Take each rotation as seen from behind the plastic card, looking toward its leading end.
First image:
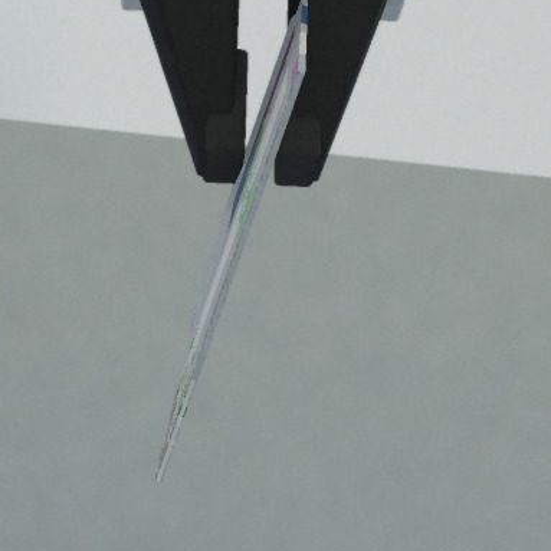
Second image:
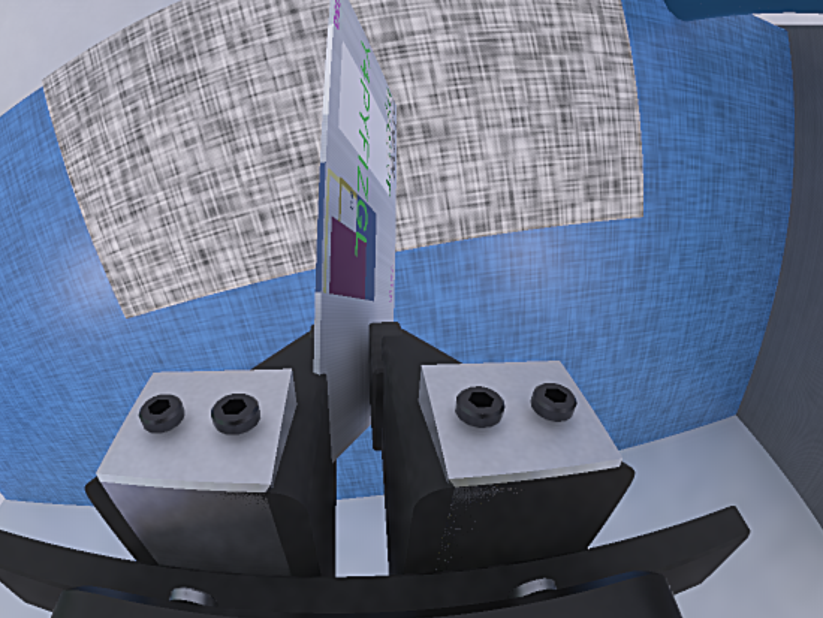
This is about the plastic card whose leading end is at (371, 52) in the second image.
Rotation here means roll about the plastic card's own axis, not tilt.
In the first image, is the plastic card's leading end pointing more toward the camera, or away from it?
toward
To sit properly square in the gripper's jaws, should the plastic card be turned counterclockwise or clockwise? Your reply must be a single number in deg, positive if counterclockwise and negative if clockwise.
-16
